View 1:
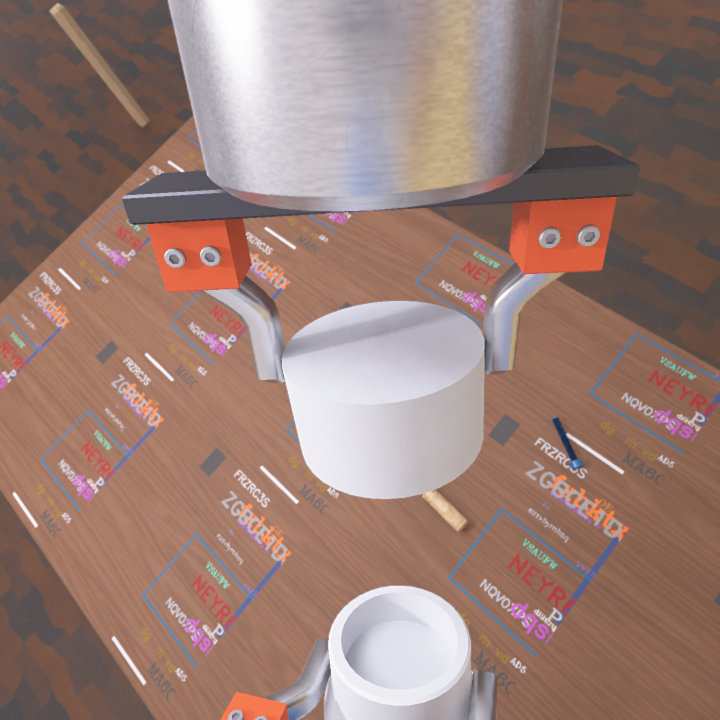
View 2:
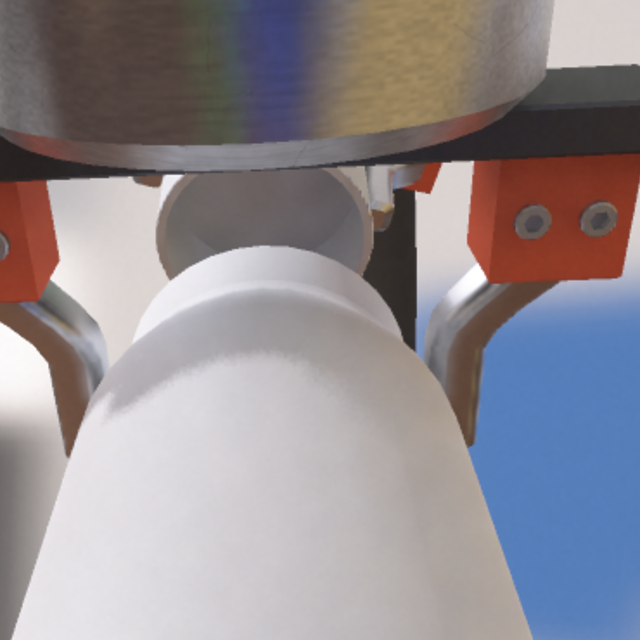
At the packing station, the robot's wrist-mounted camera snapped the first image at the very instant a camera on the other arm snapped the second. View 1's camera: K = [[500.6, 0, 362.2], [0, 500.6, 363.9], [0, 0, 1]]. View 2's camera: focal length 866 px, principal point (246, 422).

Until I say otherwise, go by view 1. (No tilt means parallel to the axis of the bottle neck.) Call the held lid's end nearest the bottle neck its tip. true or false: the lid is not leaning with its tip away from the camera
false
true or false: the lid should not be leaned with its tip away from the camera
true
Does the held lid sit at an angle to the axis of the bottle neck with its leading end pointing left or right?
Right
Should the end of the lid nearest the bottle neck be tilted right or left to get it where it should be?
left
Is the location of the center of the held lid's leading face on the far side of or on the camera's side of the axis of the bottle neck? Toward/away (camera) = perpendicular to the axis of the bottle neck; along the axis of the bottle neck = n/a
Far side
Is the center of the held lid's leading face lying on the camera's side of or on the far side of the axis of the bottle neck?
Far side
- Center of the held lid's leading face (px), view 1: (391, 431)
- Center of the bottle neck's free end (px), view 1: (398, 635)
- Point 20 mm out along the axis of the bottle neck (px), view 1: (396, 585)
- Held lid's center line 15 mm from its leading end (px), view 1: (386, 389)
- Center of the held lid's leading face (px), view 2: (264, 243)
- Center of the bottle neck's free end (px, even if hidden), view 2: (267, 373)
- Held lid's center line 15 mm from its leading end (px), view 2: (264, 208)
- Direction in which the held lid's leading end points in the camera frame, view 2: [-0.01, 0.73, -0.68]
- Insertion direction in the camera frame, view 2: [-0.02, 0.55, -0.84]
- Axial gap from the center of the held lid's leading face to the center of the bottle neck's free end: 70.6 mm
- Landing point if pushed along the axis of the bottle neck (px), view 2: (264, 398)
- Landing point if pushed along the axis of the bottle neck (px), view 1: (399, 623)
